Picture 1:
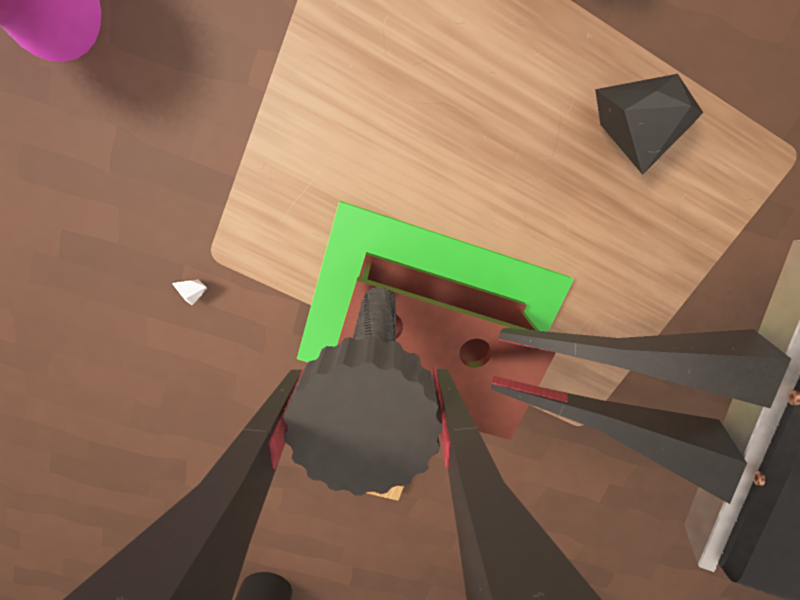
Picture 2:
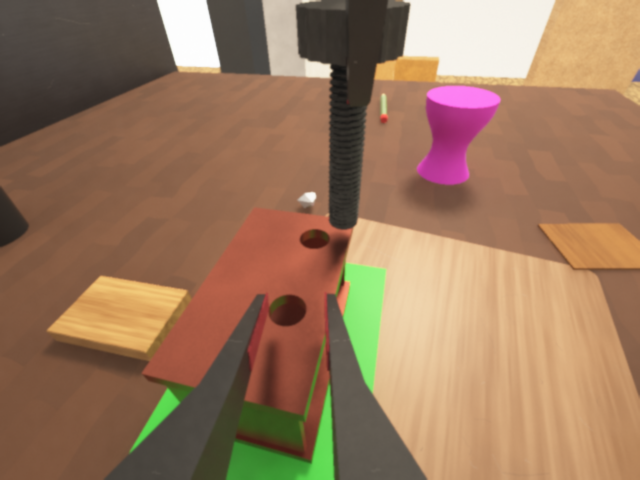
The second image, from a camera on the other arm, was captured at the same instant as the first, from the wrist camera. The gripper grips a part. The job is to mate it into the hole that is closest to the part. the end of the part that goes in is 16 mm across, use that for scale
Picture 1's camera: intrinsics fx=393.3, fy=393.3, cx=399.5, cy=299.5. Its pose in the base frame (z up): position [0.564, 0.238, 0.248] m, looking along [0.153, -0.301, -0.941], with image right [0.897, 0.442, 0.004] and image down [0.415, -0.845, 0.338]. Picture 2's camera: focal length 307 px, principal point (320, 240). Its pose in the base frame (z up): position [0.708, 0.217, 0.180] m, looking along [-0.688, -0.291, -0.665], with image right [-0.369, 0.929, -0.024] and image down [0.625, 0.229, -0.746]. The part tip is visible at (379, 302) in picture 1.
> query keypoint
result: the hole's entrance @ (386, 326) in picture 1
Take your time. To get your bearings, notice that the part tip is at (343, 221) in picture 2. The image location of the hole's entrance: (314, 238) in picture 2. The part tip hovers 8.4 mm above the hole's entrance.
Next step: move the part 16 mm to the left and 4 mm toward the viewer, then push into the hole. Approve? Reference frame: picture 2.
Yes. It's already straight, so go ahead.
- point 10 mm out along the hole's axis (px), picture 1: (385, 335)
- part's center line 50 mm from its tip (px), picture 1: (373, 351)
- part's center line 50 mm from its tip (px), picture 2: (347, 130)
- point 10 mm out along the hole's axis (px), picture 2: (314, 224)
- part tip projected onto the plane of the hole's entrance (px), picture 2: (342, 233)
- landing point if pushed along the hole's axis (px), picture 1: (379, 296)
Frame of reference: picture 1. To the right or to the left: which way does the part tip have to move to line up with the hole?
right
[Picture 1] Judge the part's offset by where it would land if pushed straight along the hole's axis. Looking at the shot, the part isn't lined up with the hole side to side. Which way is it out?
Left
